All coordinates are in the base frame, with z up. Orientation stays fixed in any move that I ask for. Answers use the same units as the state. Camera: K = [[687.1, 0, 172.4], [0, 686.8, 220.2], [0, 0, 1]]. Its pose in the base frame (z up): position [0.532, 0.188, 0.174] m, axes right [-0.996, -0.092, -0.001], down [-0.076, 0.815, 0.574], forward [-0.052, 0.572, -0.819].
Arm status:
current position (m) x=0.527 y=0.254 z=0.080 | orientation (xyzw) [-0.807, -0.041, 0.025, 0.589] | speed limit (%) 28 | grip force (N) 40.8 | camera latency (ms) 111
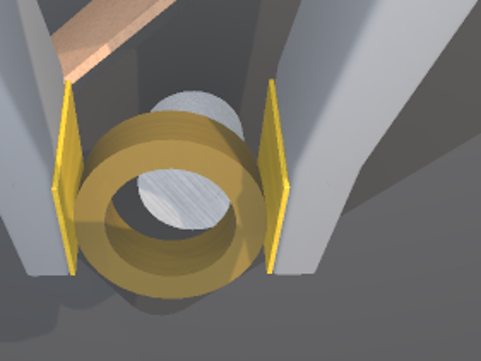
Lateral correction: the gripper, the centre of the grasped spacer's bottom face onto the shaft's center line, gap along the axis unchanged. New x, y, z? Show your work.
Now at x=0.527 y=0.254 z=0.080
Move by x=-0.004 y=0.001 z=0.000
x: 0.527 - 0.004 = 0.523
y: 0.254 + 0.001 = 0.255
z: 0.080 + 0.000 = 0.080
So: x=0.523 y=0.255 z=0.080
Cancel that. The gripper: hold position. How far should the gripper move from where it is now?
x=0.000 y=0.000 z=0.000
